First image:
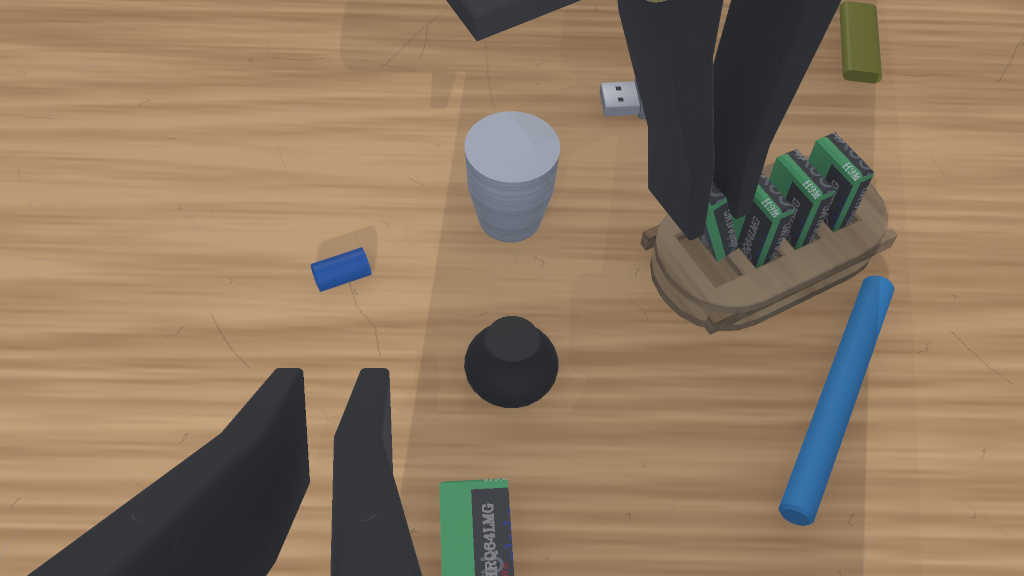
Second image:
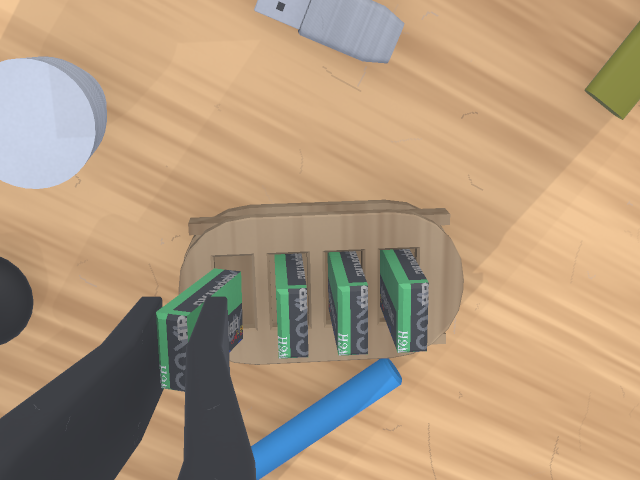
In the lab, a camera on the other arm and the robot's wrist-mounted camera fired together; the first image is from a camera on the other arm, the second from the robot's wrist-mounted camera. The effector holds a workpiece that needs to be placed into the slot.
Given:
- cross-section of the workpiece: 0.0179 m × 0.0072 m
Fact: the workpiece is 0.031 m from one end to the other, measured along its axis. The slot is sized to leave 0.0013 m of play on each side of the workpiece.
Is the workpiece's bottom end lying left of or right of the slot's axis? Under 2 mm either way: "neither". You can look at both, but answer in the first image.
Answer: neither
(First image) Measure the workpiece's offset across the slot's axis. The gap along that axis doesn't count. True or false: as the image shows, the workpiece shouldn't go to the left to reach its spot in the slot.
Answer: True
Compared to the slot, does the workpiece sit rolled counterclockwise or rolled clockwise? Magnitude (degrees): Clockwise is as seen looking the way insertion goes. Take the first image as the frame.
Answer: Clockwise, 1°
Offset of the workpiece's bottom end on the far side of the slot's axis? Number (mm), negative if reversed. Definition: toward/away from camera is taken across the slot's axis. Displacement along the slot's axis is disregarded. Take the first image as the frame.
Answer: 0
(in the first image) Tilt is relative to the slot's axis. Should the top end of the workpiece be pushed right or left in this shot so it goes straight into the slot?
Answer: Right.
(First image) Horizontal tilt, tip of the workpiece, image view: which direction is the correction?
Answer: Left
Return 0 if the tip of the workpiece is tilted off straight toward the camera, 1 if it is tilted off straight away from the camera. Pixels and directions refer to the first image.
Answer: 1
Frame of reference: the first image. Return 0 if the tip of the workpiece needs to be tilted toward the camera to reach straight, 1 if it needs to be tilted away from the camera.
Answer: 0
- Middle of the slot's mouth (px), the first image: [709, 254]
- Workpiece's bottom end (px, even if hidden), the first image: [710, 234]
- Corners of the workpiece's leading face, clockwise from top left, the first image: [688, 220], [703, 210], [734, 248], [718, 259]
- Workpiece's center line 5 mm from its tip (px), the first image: [708, 226]
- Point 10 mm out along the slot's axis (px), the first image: [716, 233]
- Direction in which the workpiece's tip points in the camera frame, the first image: [0.30, 0.40, 0.87]
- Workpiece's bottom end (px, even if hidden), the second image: [230, 302]
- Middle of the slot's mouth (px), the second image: [234, 294]
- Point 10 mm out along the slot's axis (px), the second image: [233, 309]
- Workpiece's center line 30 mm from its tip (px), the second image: [174, 352]
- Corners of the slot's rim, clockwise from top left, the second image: [213, 257], [251, 256], [255, 329], [218, 330]
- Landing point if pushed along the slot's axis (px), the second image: [231, 289]
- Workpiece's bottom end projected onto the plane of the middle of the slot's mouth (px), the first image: [705, 252]
